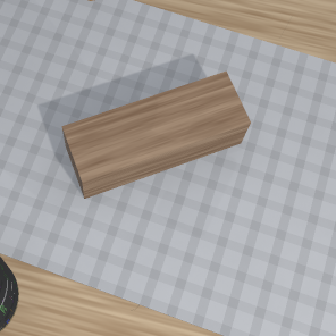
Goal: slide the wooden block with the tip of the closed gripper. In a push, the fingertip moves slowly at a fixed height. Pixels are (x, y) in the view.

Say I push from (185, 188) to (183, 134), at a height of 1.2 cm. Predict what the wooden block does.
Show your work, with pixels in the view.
In the view, it goes mostly up.
The center of mass is at (155, 135). Projected to the push's height, it's at (154, 140).
The push's line passes right of the center of mass.
Pushing up, right of the center of mass, turns it counterclockwise.
Answer: It slides, and turns counterclockwise by about 25° (seen from above).
